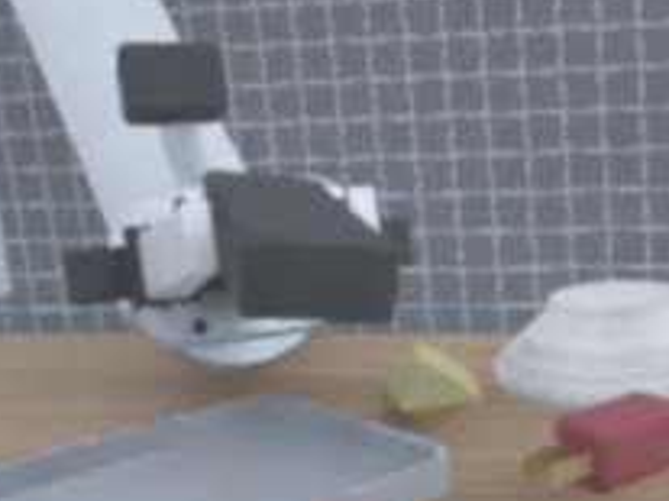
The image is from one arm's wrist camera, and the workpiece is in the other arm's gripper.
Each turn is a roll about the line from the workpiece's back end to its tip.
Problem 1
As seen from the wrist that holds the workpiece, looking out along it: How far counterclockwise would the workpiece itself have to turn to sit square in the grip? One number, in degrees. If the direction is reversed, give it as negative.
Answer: -11

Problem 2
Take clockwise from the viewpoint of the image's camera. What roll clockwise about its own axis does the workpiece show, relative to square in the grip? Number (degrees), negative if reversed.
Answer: 11

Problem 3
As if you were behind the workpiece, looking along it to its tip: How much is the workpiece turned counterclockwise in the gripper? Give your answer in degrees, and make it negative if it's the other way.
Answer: 11

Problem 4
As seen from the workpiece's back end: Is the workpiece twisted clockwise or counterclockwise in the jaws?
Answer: Counterclockwise
